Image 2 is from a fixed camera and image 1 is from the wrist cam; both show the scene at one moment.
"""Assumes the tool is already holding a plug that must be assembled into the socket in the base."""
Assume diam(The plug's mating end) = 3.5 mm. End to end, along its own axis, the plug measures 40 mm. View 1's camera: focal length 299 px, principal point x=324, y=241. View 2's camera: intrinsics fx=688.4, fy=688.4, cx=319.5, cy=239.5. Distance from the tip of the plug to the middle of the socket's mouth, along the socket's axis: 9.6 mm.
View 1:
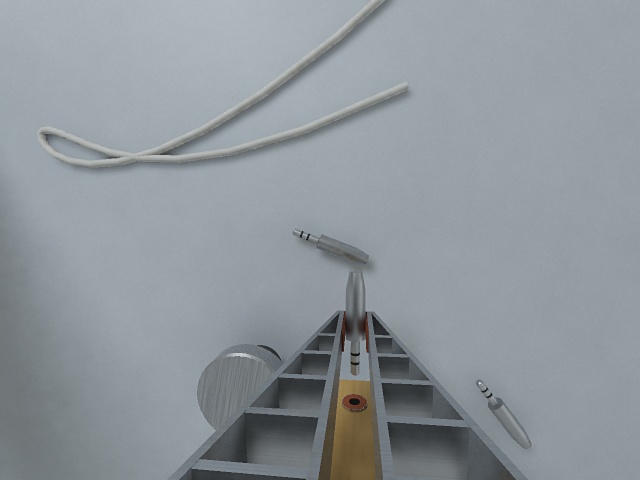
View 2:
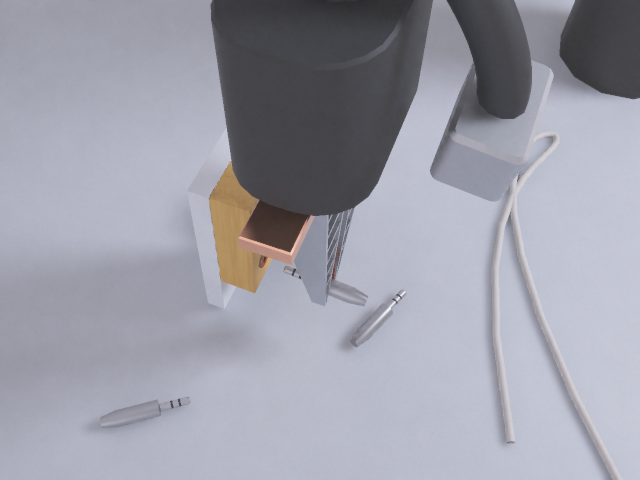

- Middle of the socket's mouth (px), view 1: x=354, y=401
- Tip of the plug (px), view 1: x=355, y=373
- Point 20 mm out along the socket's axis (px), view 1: x=354, y=351
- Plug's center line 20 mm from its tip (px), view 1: x=355, y=322
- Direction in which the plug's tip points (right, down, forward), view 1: [0.00, 1.00, 0.03]
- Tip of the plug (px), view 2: x=284, y=268
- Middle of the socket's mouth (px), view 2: x=265, y=258
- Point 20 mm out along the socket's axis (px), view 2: x=306, y=272
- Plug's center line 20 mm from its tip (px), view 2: x=325, y=284
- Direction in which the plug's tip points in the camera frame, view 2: [-0.93, -0.36, 0.11]
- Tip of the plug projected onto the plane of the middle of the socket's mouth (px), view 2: x=265, y=261
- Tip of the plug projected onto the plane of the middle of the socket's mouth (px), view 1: x=355, y=397
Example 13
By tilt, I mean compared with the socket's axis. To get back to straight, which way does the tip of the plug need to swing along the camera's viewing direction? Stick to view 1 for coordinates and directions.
Away from the camera
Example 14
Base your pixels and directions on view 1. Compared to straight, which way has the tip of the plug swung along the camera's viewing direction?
Toward the camera
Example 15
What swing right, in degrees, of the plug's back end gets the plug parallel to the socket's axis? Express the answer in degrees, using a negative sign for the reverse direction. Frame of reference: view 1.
0
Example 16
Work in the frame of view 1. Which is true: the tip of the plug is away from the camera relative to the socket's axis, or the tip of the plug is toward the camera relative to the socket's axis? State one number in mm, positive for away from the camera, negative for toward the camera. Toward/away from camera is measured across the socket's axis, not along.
3
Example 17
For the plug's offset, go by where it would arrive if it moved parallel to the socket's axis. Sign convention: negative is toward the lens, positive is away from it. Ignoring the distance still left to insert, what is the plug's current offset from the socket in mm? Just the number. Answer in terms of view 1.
3
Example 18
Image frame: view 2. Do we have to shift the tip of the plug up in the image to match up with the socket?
Yes
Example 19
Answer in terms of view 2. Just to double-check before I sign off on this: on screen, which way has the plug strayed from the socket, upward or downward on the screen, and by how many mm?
Downward, 1 mm
